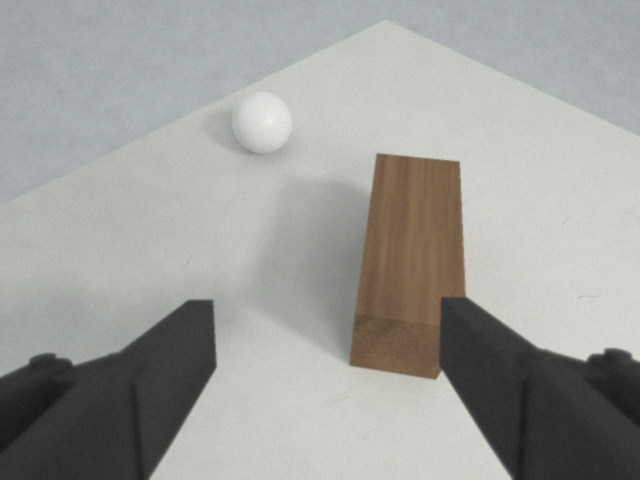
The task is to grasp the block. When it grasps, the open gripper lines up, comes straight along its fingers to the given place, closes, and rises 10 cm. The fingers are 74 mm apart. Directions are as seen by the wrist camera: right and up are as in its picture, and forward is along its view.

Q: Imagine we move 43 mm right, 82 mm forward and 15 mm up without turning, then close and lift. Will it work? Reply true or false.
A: true

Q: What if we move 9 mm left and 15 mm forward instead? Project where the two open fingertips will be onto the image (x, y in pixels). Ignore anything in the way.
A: (200, 324) and (401, 322)

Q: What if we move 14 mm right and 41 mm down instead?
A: (257, 459) and (482, 457)
